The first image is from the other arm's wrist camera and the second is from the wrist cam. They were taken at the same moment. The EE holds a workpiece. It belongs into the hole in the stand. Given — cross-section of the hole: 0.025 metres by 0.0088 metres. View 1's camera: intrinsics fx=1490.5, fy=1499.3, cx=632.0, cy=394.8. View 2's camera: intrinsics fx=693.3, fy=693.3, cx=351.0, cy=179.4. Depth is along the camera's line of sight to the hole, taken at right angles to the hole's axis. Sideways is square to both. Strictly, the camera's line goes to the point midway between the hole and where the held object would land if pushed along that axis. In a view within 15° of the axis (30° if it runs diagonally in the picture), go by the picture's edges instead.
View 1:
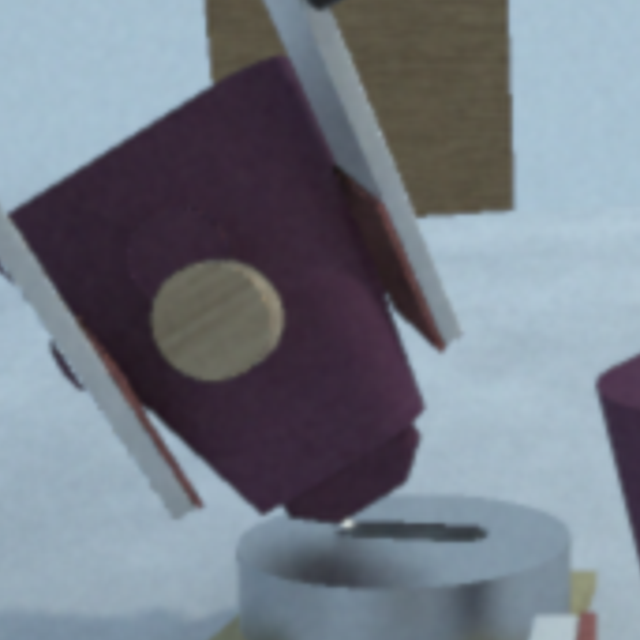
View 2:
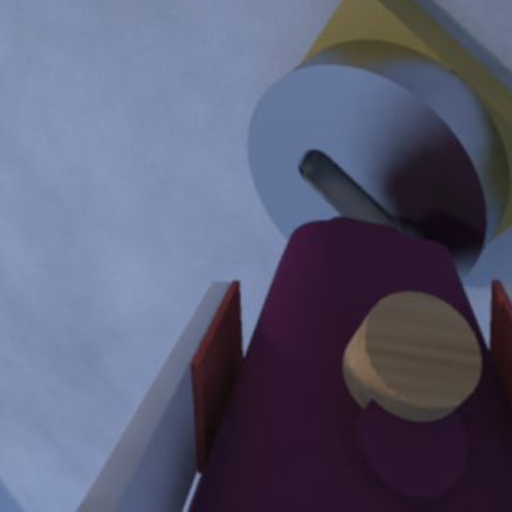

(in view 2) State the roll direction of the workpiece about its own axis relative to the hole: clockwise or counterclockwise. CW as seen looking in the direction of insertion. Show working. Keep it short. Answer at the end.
Across its tip, its midline runs from (330, 221) to (396, 235)
Matched to the hole, that would run from (332, 217) to (393, 238)
So it's rolled about 11° counterclockwise
Final answer: Counterclockwise
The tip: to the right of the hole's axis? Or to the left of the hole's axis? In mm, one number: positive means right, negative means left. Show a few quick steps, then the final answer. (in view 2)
Tip at (363, 228), hole at (349, 200)
Gap along the axis ≈ 5.2 mm
Pushed straight in, it lands at (376, 213)
Its miss has a component of 28.8 px right
Scale that way ≈ 5.08 px/mm
Offset = 28.8 / 5.08 = 5.7 mm
Final answer: +5.7
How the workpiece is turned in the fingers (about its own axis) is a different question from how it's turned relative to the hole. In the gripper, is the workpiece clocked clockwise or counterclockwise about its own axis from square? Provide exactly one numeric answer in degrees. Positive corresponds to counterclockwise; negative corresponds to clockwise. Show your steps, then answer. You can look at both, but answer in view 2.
Across its tip, its midline runs from (330, 221) to (396, 235)
Square in the fingers, that would run from (328, 228) to (398, 228)
So it's rolled about 19° clockwise
Final answer: -19
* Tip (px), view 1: (373, 502)
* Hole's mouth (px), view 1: (411, 531)
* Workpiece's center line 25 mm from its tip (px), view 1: (287, 370)
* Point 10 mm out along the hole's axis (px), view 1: (410, 471)
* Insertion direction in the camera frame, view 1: [-0.01, 0.98, 0.19]
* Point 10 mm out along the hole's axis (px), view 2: (323, 227)
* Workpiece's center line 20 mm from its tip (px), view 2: (363, 321)
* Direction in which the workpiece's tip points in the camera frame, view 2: [0.01, -0.75, 0.66]
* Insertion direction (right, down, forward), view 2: [0.49, -0.50, 0.72]
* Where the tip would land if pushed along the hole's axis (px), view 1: (373, 533)
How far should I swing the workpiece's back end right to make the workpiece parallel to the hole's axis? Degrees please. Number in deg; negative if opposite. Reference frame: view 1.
+31
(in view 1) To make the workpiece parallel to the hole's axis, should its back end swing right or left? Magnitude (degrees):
31 deg right
